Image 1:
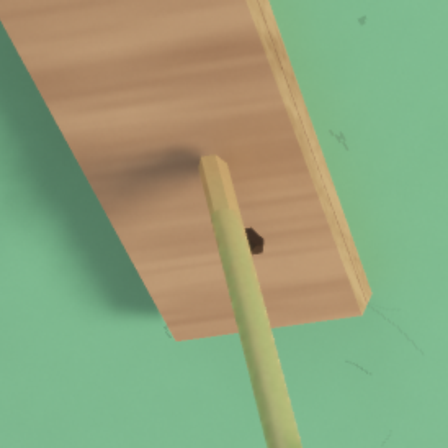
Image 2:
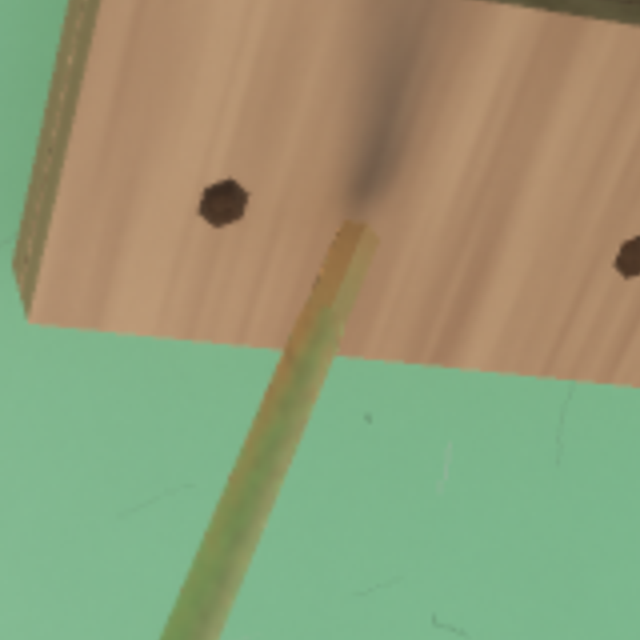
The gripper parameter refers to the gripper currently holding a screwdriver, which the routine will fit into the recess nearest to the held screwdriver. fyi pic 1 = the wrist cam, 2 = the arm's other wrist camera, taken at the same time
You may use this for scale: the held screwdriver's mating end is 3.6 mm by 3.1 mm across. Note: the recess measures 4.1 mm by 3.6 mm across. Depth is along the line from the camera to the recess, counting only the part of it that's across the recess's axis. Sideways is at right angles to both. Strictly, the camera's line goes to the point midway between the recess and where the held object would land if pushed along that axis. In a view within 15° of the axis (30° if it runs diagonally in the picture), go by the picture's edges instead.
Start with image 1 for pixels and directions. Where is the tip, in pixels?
[212, 165]
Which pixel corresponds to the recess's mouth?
[249, 241]
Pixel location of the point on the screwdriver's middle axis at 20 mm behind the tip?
[241, 279]
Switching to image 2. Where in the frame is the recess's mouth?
[223, 203]
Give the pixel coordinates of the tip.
[357, 237]
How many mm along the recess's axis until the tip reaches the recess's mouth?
1.8 mm
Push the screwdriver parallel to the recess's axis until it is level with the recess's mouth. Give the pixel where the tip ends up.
[351, 223]
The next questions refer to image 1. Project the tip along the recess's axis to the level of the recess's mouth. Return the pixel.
[217, 161]
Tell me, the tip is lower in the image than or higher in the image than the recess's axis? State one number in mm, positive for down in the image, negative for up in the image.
-10.3
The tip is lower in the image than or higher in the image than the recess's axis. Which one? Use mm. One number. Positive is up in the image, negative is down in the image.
10.3
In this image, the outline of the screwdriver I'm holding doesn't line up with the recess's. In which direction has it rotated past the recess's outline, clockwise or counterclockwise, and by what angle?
Clockwise, 7°.
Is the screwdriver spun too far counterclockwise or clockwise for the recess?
Clockwise
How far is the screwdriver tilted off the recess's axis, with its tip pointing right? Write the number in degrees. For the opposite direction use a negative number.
-17
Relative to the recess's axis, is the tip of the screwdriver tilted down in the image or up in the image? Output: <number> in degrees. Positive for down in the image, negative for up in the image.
-25
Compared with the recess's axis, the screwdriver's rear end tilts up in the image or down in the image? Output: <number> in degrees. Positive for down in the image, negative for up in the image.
25
